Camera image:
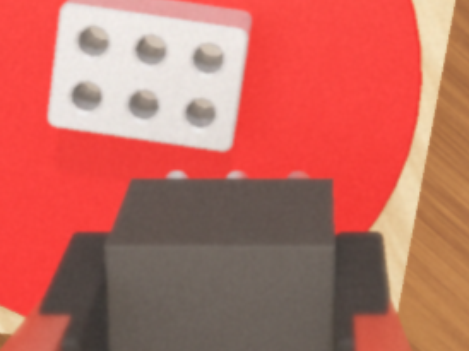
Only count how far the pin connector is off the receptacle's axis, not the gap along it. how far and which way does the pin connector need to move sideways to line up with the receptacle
16.8 mm left
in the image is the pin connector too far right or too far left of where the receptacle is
too far right
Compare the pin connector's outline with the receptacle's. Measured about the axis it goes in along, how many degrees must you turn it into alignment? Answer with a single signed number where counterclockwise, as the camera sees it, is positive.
-9 degrees
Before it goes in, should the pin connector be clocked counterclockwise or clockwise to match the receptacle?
clockwise
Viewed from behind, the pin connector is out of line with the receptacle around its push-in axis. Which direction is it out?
Counterclockwise
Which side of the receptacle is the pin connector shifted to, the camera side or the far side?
The far side, 10.5 mm.
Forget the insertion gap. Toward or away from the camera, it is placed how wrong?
Too far away from the camera
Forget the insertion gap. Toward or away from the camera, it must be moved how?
Toward the camera
